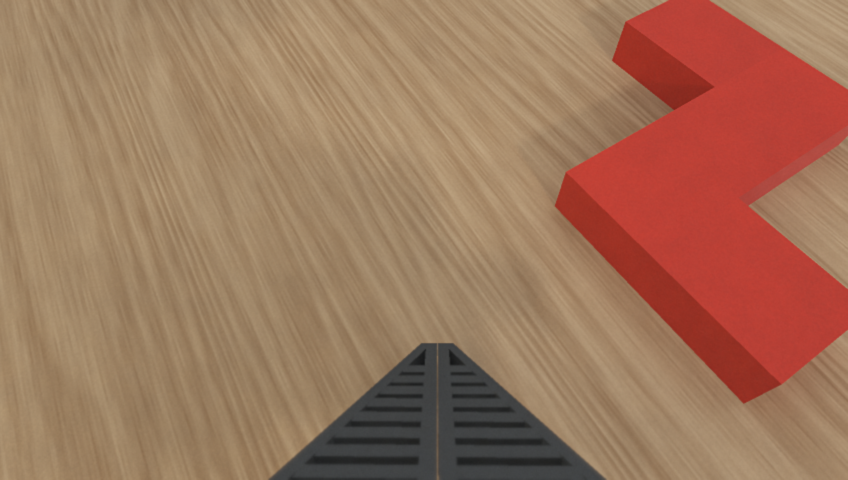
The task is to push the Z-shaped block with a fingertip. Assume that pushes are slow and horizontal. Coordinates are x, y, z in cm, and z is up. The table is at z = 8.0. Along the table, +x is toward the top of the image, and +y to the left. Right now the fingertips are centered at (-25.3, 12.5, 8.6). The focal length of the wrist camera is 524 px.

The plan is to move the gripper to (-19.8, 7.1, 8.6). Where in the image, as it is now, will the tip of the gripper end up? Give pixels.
(632, 157)

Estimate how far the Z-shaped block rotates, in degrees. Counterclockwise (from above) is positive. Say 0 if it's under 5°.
-11
